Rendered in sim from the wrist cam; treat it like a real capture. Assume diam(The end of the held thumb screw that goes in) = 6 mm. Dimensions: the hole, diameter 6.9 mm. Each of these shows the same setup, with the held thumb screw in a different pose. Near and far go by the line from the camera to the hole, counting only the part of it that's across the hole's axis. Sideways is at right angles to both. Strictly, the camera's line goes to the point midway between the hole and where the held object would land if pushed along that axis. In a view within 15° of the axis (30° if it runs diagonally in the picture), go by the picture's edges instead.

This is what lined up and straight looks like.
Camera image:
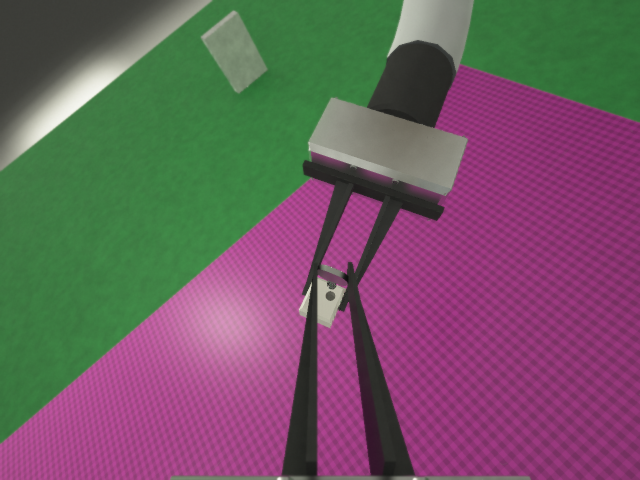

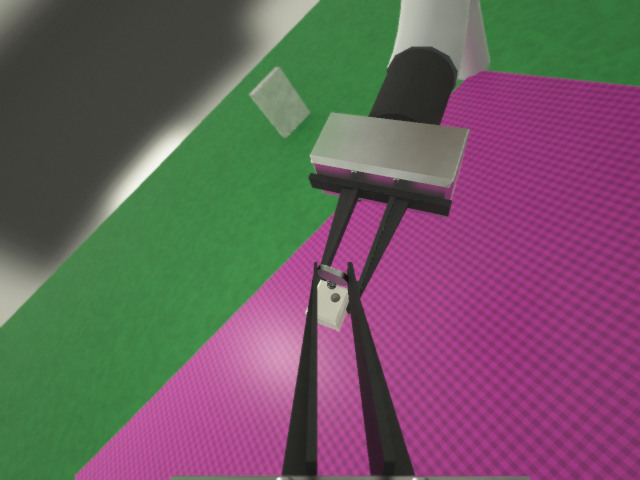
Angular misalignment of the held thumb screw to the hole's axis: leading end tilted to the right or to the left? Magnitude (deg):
Left, 9°
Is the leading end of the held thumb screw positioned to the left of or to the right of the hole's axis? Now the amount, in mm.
Right, 0.6 mm

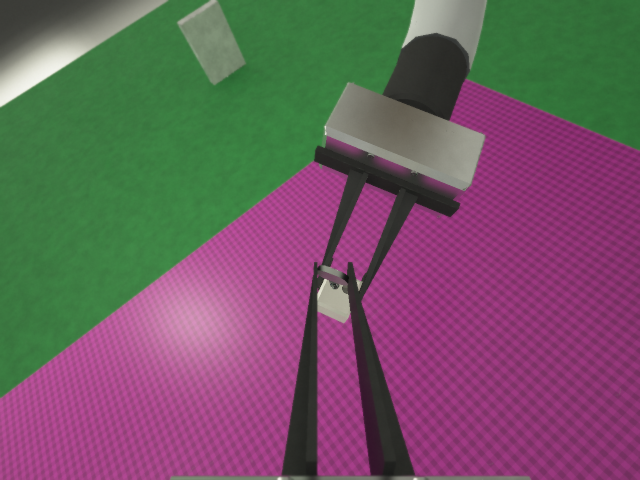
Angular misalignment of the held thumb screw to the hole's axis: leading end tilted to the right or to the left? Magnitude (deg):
Right, 11°
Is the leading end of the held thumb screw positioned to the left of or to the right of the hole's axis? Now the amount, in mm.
Left, 8.0 mm

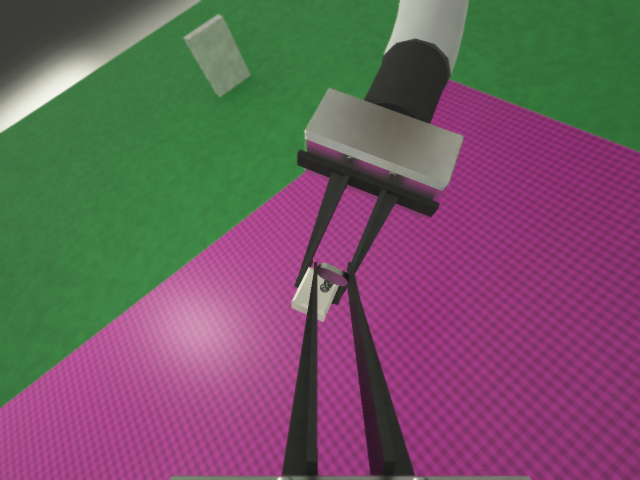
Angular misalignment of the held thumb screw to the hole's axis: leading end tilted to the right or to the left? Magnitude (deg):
Left, 5°

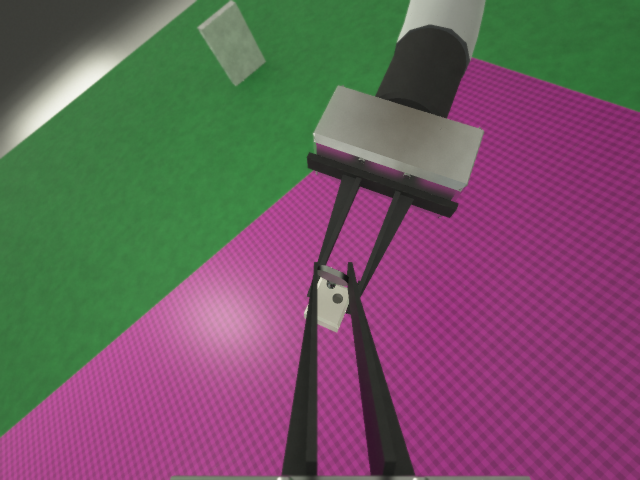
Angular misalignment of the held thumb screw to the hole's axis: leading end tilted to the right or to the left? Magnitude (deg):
Left, 1°
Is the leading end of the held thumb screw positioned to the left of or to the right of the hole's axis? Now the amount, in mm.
Left, 5.7 mm

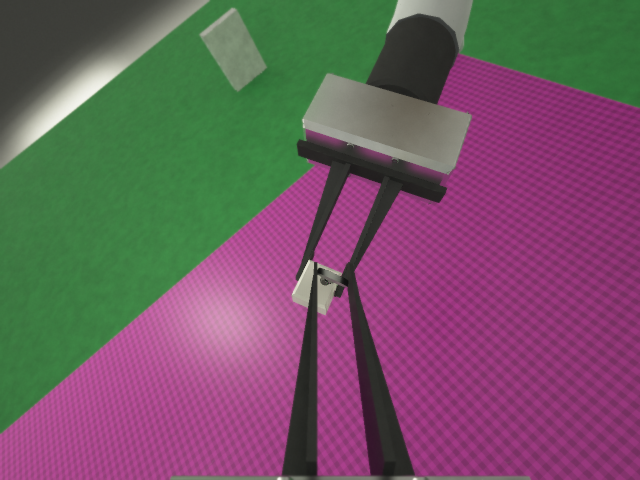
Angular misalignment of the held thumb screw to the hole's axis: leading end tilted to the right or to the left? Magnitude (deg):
Left, 6°
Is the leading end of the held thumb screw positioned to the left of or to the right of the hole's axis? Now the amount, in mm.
Right, 2.3 mm

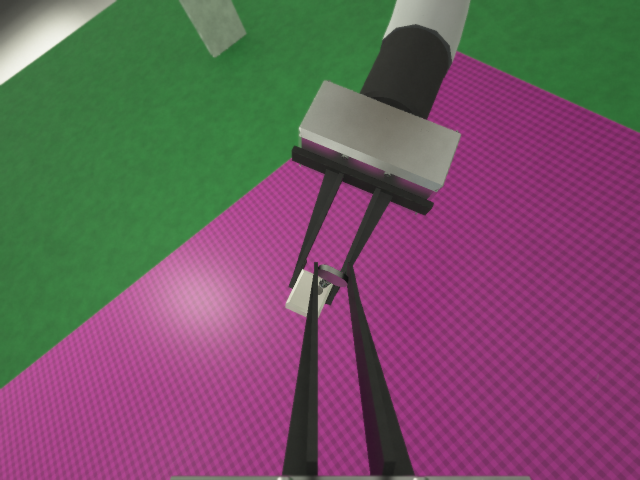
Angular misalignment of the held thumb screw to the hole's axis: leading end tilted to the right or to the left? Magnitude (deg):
Left, 12°
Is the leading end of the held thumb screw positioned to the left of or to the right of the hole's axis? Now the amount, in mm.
Right, 1.6 mm

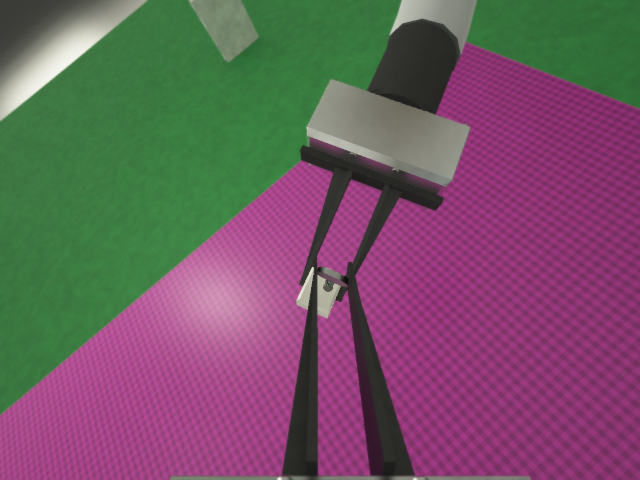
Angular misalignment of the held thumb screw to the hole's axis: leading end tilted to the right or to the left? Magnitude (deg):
Left, 2°
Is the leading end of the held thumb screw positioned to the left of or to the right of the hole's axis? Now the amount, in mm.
Left, 0.1 mm
